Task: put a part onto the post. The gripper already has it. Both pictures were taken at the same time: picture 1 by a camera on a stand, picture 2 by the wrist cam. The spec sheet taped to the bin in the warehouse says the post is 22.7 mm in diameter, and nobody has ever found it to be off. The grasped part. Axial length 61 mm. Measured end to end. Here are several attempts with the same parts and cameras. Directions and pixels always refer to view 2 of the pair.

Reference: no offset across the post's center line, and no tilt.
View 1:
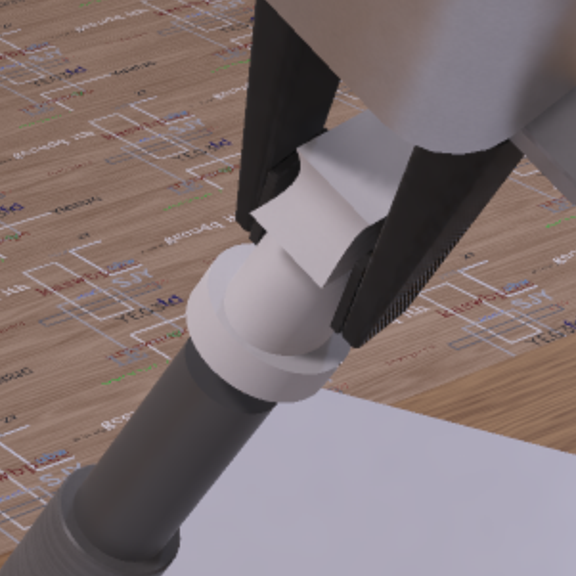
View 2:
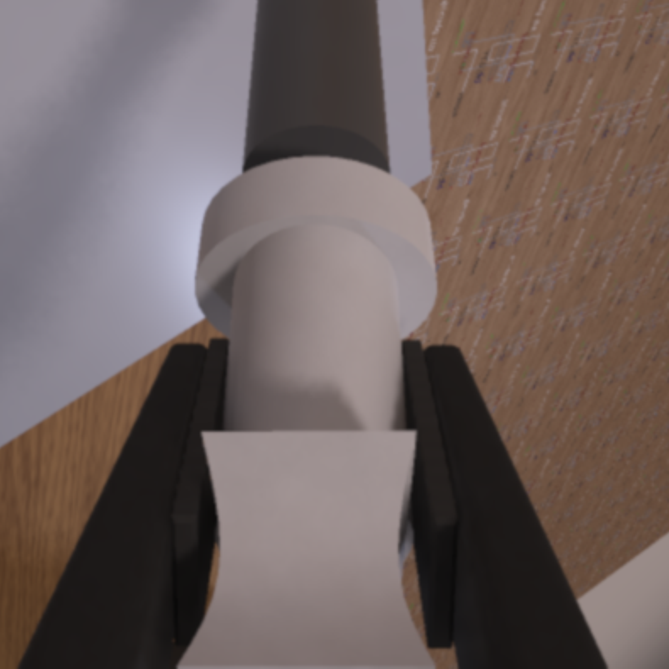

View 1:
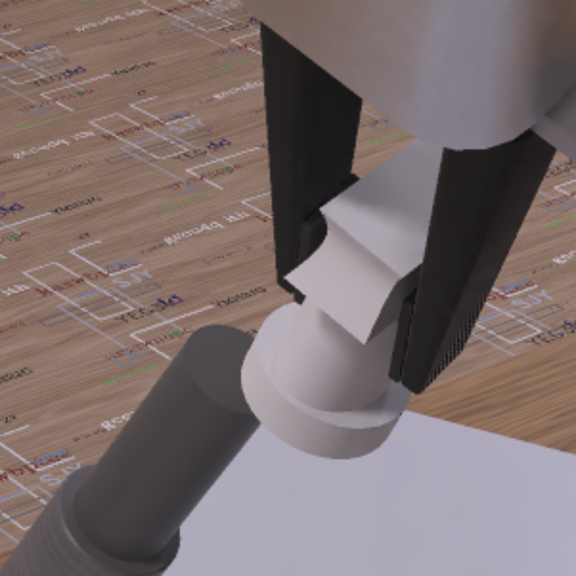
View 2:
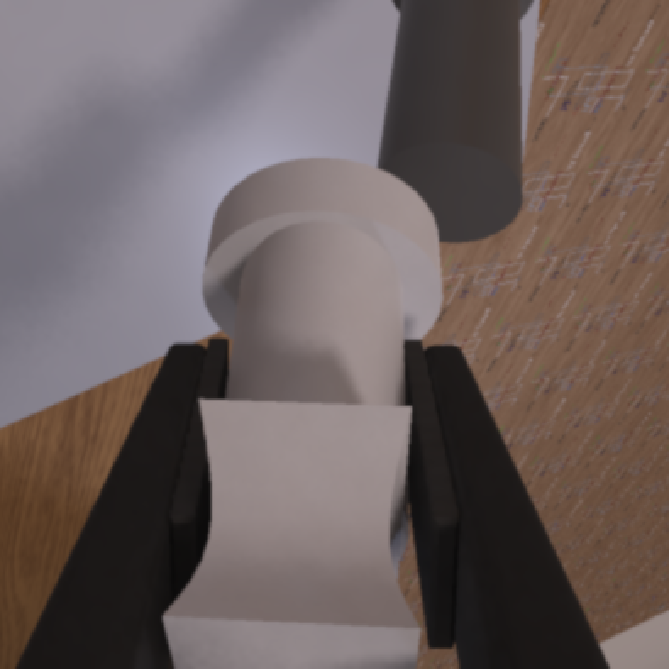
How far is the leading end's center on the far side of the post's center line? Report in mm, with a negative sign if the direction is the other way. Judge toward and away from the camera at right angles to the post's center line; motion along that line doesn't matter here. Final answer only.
-1.0
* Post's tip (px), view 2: (447, 195)
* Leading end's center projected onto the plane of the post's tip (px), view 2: (337, 174)
